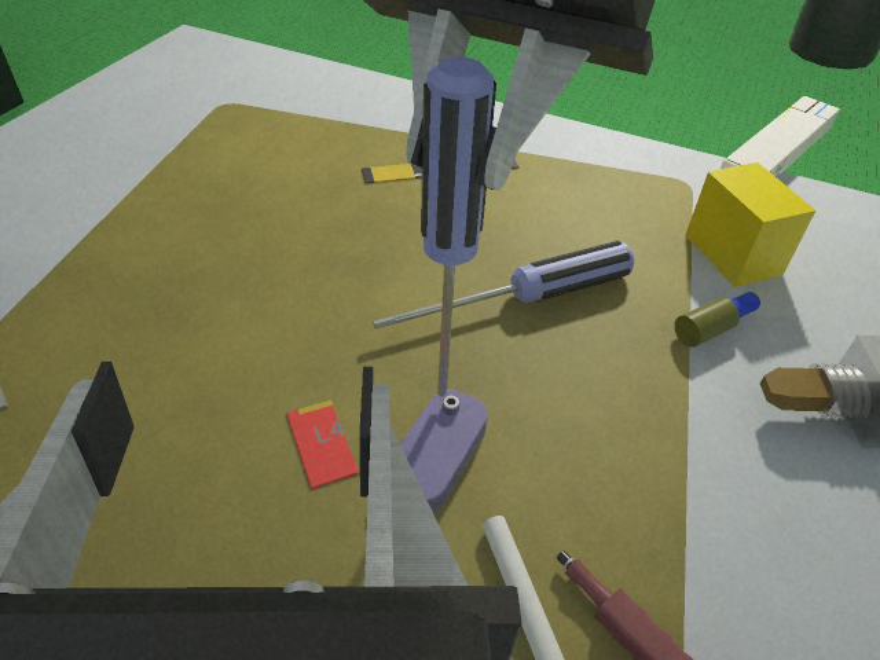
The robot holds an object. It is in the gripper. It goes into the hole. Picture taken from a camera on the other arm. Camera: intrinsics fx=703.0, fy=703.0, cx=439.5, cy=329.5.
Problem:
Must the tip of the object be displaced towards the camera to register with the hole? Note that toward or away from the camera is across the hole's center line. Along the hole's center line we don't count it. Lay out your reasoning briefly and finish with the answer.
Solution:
Tip at [442, 394], hole at [451, 401]
Gap along the axis ≈ 0.8 mm
Pushed straight in, it lands at [442, 395]
Its miss has a component of 5.7 px away from the camera
Scale that way ≈ 1.88 px/mm
Offset = 5.7 / 1.88 = 3.0 mm
Answer: yes

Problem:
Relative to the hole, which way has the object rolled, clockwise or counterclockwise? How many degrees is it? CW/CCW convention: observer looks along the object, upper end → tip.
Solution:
Unclear from this view: somewhere between 36 deg clockwise and 7 deg counterclockwise. A closer look or another angle would help.

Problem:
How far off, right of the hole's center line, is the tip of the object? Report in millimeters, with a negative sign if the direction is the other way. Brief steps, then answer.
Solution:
Tip at [442, 394], hole at [451, 401]
Gap along the axis ≈ 0.8 mm
Pushed straight in, it lands at [442, 395]
Its miss has a component of 9.5 px left
Scale that way ≈ 2.4 px/mm
Offset = 9.5 / 2.4 = 4.0 mm
Answer: -4.0

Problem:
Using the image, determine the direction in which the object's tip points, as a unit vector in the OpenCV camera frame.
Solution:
[-0.03, 0.70, 0.71]

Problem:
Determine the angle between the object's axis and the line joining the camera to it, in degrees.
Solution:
39 deg

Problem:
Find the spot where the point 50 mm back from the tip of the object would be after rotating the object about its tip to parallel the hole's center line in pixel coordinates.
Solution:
[447, 307]
